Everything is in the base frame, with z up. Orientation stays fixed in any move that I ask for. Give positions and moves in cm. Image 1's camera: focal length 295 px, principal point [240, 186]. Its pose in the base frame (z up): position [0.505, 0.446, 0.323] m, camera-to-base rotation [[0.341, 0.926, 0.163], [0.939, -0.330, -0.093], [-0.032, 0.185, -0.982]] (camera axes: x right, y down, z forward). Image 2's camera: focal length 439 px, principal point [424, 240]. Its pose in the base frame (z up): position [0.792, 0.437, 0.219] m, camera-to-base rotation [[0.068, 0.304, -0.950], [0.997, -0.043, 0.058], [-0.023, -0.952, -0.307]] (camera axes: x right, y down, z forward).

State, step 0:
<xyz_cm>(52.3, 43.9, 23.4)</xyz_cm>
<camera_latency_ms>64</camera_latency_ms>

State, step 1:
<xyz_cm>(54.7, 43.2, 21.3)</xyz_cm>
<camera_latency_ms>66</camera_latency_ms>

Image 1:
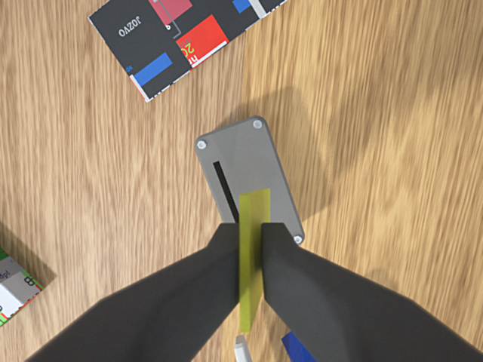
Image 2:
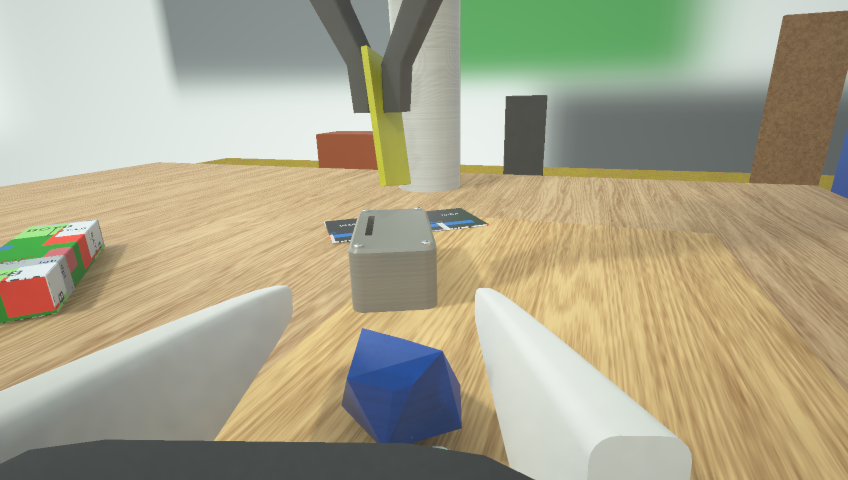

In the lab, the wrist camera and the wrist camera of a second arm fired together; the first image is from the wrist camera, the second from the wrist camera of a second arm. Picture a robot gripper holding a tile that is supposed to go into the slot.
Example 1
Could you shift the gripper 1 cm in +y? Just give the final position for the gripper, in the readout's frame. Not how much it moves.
(54.7, 44.2, 21.3)
